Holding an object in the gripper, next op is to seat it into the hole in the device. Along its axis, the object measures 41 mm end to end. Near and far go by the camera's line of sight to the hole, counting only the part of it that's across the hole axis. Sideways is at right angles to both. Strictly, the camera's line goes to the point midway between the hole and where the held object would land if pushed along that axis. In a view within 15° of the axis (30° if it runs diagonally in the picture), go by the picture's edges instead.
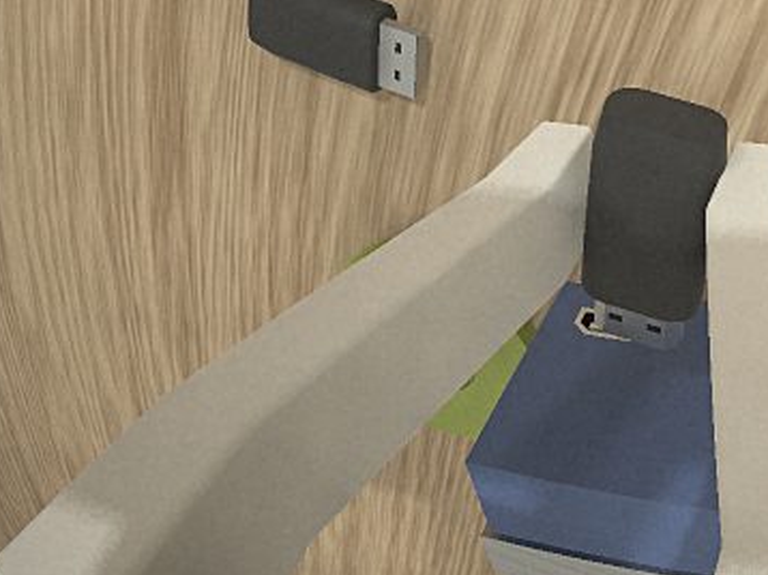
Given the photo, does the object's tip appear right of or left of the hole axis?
Right

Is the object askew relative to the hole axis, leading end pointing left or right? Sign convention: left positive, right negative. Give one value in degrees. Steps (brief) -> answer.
Leading end at (636, 332)
30 mm back along its center line: (655, 181)
If it were straight, that would be at (615, 170)
The difference has a component of 38.4 px right
At about 7.11 px/mm, that's 38.4 / 7.11 = 5.4 mm
Its tail end leans asin(5.4 / 30) = 10° that way, so its leading end points left
Final answer: 10

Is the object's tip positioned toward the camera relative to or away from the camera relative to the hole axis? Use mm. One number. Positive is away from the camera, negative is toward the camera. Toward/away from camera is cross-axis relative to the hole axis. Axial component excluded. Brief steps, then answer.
Leading end at (636, 332), hole at (618, 326)
Gap along the axis ≈ 11.8 mm
Pushed straight in, it lands at (644, 385)
Its miss has a component of 62.6 px toward the camera
Scale that way ≈ 3.93 px/mm
Offset = 62.6 / 3.93 = 15.9 mm
Final answer: -15.9

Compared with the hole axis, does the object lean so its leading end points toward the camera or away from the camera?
Away
